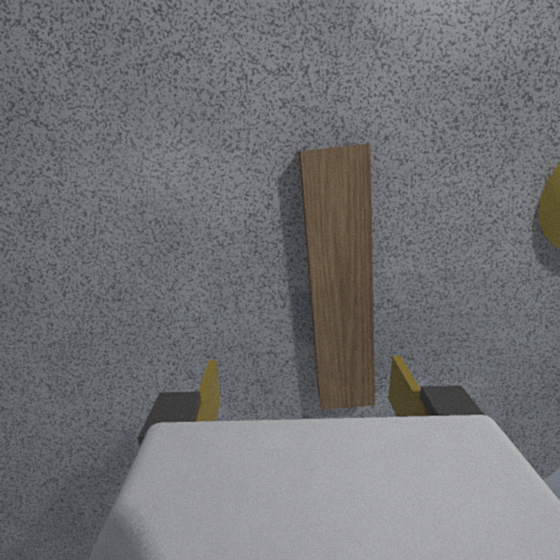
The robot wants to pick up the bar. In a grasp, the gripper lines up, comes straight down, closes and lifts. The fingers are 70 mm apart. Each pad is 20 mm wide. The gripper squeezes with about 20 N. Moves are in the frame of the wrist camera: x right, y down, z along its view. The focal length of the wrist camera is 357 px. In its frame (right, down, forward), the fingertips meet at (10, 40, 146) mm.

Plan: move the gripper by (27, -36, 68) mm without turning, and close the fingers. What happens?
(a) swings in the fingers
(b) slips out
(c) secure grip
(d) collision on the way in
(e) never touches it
c
